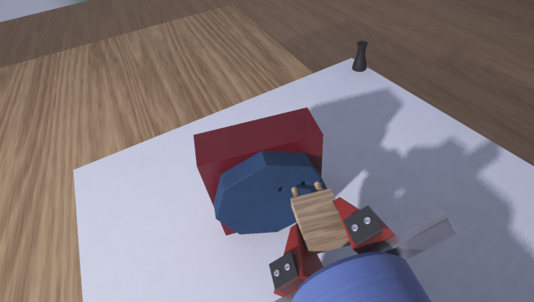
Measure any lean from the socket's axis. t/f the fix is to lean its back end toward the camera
false

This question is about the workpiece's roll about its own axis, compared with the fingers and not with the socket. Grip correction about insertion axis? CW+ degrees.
-31°

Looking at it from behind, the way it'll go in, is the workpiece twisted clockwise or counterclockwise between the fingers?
clockwise

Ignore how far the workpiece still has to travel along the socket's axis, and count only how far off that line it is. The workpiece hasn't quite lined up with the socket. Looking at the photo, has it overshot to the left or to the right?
It has overshot to the right.

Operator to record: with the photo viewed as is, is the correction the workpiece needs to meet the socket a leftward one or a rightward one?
Leftward
